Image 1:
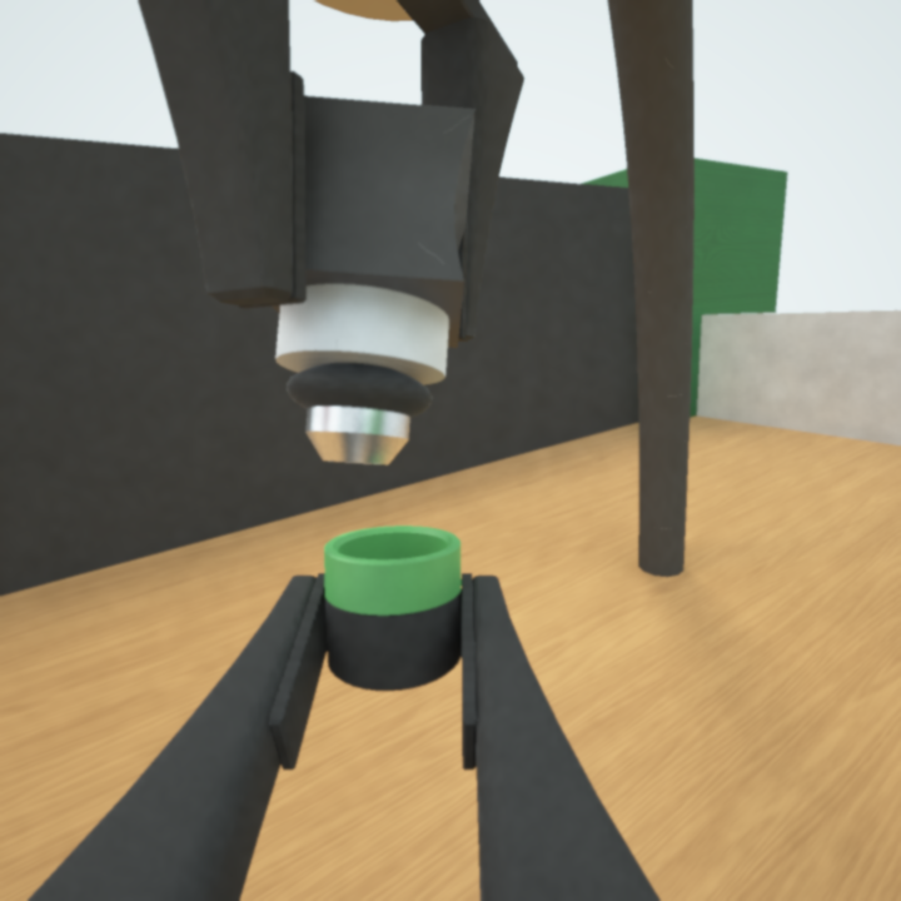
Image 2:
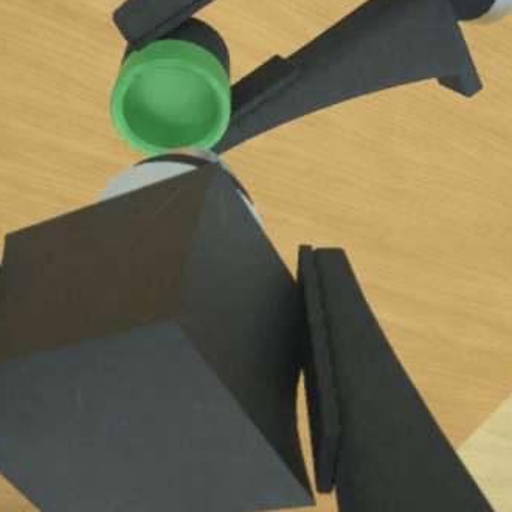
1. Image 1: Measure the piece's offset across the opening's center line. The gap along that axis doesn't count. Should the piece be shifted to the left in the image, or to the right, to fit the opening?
It should be shifted to the right.
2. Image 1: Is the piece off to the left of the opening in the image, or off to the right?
It's off to the left.
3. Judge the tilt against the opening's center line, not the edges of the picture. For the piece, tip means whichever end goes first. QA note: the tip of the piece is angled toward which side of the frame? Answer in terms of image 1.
Left
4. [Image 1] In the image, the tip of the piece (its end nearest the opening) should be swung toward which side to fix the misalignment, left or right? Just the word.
right
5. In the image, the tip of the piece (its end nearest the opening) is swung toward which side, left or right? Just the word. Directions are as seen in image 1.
left
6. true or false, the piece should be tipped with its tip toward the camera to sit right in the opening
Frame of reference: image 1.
false
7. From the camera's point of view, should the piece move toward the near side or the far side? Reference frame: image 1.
Toward the far side.
